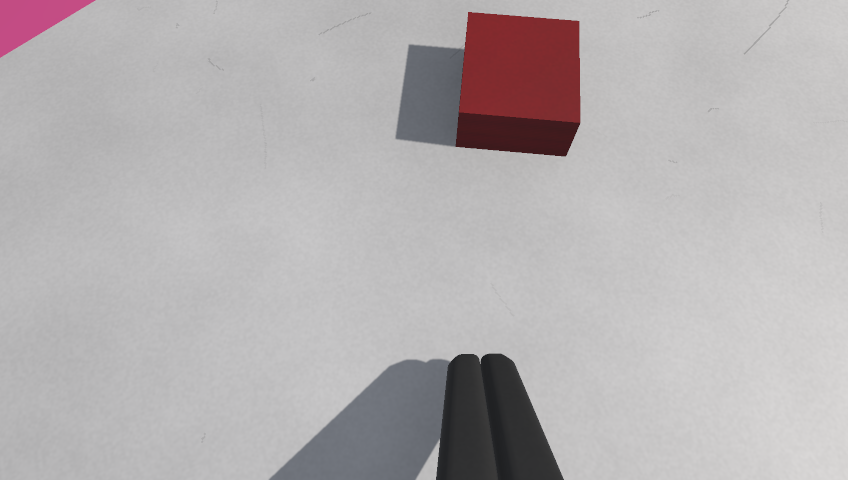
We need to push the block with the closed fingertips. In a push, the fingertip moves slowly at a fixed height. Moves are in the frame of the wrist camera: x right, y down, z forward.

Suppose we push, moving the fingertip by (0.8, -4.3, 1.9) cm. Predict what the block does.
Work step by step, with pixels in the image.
The push goes from (479, 365) to (511, 120).
In the image, it goes mostly up.
The center of mass is at (517, 84).
The push's line passes through the center of mass.
Pushing up, through the center of mass, slides it with almost no turn.
Answer: It slides along with almost no turn.

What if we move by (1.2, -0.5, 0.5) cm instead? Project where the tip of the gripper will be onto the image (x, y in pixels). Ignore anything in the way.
(549, 327)

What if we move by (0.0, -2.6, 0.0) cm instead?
(479, 203)
